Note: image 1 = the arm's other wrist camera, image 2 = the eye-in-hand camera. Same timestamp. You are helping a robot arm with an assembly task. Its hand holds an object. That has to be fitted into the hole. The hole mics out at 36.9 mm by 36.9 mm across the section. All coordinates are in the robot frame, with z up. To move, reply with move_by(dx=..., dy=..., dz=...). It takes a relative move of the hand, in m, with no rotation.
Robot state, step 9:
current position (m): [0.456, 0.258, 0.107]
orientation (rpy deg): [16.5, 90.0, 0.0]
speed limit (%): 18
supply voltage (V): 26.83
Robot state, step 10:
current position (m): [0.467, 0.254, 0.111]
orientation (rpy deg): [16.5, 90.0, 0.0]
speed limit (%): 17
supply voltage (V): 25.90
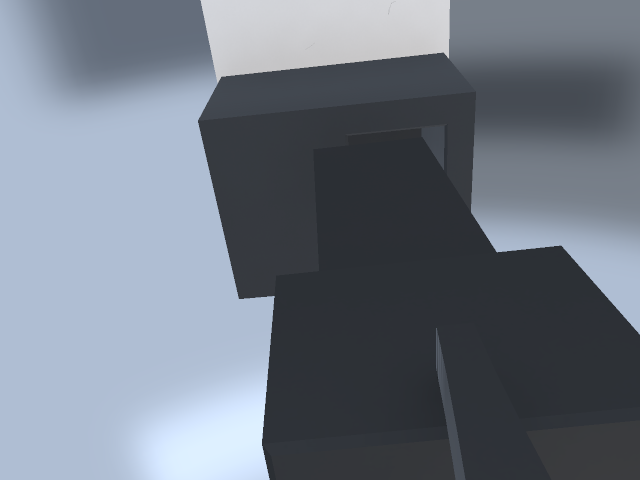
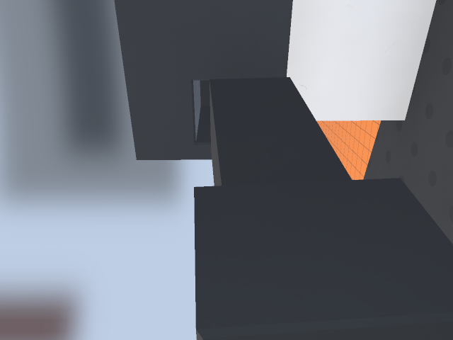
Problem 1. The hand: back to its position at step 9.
move_by(dx=-0.011, dy=0.004, dz=-0.004)

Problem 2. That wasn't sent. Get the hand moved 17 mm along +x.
move_by(dx=0.017, dy=0.000, dz=0.000)
